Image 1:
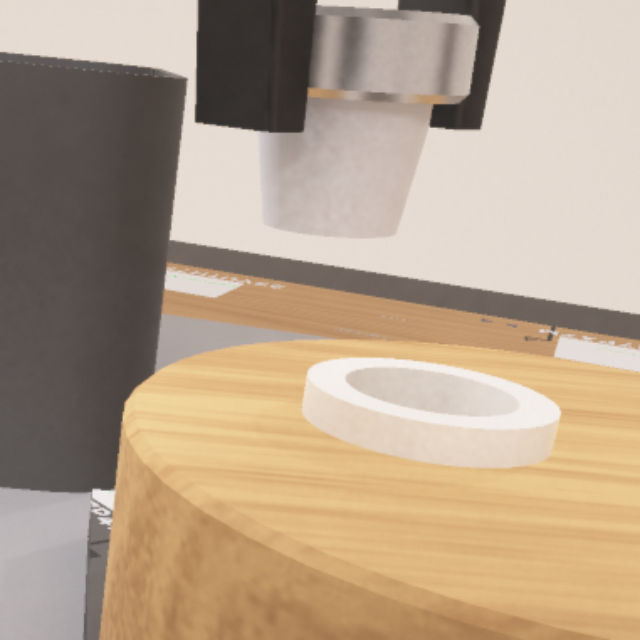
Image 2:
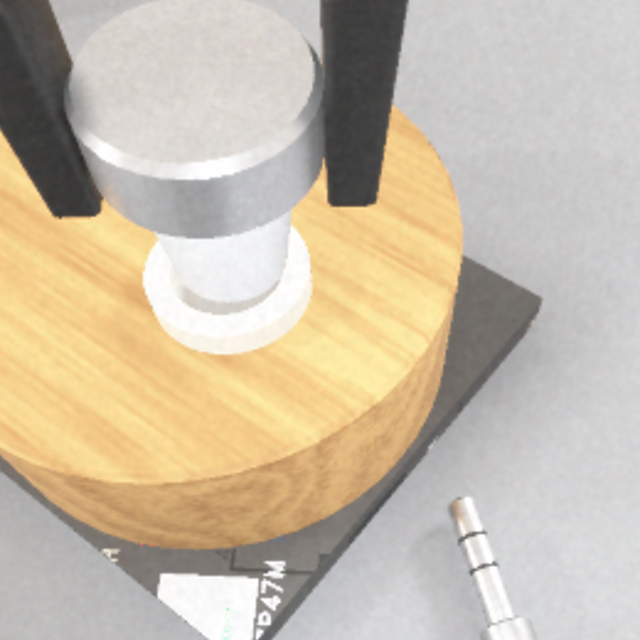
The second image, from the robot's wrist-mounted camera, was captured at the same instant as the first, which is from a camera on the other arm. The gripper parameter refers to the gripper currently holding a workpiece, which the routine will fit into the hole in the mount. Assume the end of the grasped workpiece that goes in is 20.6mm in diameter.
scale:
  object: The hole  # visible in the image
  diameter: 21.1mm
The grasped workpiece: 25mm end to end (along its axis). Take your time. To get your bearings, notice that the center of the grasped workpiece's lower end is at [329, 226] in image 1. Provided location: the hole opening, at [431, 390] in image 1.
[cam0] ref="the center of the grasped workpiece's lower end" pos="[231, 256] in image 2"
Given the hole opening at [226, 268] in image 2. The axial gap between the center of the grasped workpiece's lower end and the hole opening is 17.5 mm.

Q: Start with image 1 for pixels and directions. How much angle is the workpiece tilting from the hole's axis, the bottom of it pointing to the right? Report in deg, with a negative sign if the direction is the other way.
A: 2

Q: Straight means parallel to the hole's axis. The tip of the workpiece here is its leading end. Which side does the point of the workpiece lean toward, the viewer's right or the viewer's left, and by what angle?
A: The viewer's right, 2°

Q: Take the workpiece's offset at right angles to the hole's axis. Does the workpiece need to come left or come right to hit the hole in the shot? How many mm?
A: Right, 16 mm

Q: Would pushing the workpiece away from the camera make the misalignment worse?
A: Yes

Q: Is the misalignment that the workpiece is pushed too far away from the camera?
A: Yes
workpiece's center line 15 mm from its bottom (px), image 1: [343, 102]
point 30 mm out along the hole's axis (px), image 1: [479, 140]
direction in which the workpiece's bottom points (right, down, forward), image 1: [-0.06, 0.94, 0.33]
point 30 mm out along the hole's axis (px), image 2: [180, 98]
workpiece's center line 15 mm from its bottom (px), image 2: [211, 162]
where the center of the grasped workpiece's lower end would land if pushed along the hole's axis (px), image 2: [252, 337]
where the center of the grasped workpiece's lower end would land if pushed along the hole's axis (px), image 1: [308, 361]

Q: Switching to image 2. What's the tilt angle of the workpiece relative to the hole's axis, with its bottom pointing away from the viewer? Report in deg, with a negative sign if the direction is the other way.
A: 1

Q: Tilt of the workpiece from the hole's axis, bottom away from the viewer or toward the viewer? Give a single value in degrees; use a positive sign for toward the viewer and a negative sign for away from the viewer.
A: -1

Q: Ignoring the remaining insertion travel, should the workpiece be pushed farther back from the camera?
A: Yes.

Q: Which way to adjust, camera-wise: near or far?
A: Far.
